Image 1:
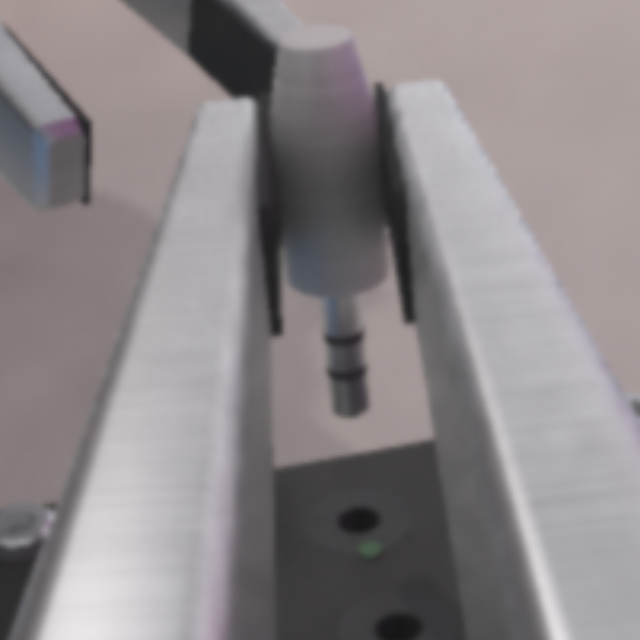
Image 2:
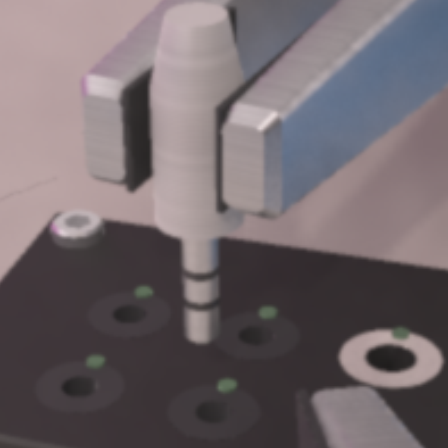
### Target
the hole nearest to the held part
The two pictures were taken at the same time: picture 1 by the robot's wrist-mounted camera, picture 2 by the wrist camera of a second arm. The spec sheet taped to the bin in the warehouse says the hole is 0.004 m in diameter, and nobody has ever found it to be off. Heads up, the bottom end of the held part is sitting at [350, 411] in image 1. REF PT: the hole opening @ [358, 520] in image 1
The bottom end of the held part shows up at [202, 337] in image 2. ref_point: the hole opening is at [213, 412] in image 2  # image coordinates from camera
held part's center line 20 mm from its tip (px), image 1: [332, 208]
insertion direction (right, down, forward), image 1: [0.10, 0.95, 0.31]
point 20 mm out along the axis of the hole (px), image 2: [211, 250]
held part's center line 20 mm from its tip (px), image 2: [198, 162]
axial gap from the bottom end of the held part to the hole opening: 0.0108 m
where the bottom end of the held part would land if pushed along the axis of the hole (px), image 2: [203, 421]
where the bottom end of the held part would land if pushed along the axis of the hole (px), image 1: [359, 507]

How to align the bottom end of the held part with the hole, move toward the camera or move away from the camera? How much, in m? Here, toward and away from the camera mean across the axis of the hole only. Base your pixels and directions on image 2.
0.0017 m away

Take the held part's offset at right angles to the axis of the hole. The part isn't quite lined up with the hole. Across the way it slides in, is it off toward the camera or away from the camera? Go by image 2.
toward

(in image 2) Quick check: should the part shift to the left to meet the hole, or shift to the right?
It should shift to the right.

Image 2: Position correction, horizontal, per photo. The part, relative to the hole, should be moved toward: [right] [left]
Right

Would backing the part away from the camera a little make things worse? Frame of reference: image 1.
Yes

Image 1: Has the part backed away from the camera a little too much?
Yes
